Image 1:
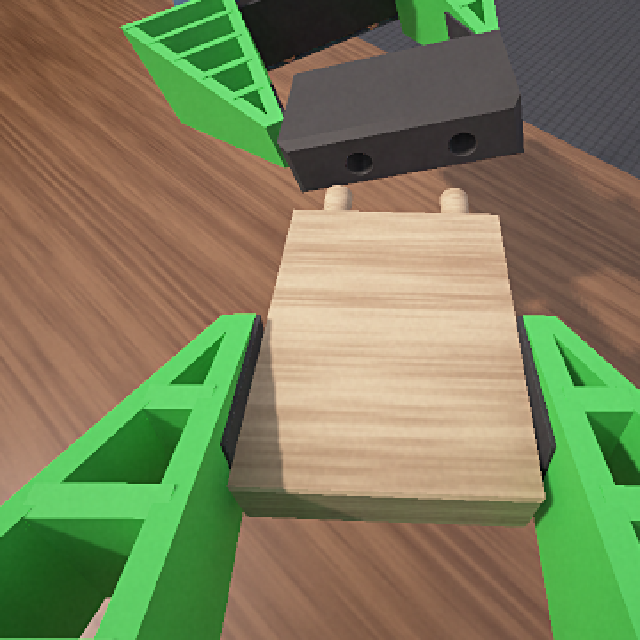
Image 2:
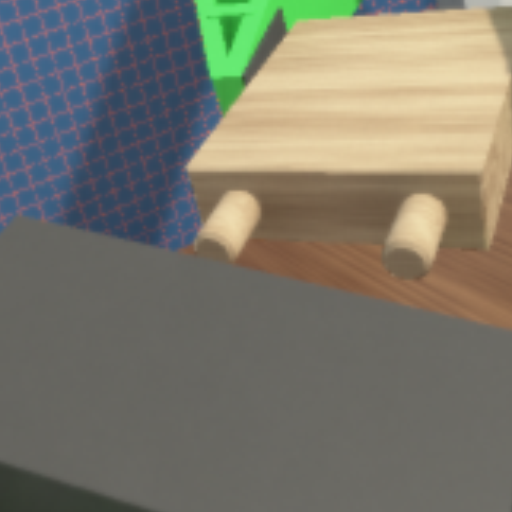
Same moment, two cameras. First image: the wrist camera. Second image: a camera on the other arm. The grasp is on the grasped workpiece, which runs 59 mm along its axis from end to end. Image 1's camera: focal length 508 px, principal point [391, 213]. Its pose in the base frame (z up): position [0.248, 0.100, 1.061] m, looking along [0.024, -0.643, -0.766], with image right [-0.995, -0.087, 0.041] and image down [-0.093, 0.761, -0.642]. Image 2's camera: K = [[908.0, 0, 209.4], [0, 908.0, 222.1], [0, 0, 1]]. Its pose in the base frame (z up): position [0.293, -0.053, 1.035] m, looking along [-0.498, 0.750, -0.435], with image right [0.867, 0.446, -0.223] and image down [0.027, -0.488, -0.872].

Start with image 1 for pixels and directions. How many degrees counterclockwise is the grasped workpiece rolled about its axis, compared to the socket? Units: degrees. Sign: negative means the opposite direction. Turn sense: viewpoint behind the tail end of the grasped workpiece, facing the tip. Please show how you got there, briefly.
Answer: Across its tip, its midline runs from [326, 192] to [466, 196]
Matched to the socket, that would run from [330, 204] to [466, 184]
So it's rolled about 14° clockwise
Answer: -14

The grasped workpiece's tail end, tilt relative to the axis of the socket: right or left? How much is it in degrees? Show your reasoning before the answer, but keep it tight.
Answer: Tip at [396, 194]
50 mm back along its center line: [387, 438]
If it were straight, that would be at [400, 440]
The difference has a component of 13.0 px left
At about 7.17 px/mm, that's 13.0 / 7.17 = 1.8 mm
Its tail end leans asin(1.8 / 50) = 2° that way, so its tip points right
Answer: left, 2°

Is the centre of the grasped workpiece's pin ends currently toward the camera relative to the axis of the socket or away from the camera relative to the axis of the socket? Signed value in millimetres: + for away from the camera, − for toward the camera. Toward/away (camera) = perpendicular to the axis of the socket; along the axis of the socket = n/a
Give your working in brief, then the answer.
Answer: Image 1: tip at [396, 194], socket at [410, 154]
Image 2: tip at [303, 258], socket at [243, 320]
Let g be the gap along the axis, d the offset away from image 1's camera, and s the offset to the right in image 1
s ≈ -3.2 mm
In image 1 it looks 8.2 mm out along the axis: 0.63 g + 0.78 d + 0.02 s = 8.2
In image 2 it looks 9.7 mm out along the axis: 0.71 g - 0.61 d - 0.34 s = 9.7
Solving: g = 12.5 mm, d = 0.5 mm
Answer: 0.5

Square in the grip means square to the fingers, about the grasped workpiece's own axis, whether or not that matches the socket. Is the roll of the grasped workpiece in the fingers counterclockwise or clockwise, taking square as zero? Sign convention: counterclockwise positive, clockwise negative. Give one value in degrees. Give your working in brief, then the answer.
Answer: Across its tip, its midline runs from [326, 192] to [466, 196]
Square in the fingers, that would run from [326, 193] to [466, 196]
So it's rolled about 0°
Answer: 0

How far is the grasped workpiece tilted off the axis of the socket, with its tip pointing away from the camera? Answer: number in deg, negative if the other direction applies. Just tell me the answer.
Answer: 1
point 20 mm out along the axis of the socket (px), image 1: [413, 218]
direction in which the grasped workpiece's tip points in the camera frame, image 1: [0.03, -0.70, 0.71]
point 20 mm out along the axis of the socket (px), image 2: [295, 217]
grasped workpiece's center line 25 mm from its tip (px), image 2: [359, 149]
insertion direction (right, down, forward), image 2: [-0.35, 0.56, -0.75]
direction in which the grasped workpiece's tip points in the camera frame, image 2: [-0.38, 0.57, -0.73]
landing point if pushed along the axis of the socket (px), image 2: [272, 327]
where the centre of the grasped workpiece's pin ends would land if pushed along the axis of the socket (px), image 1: [395, 156]
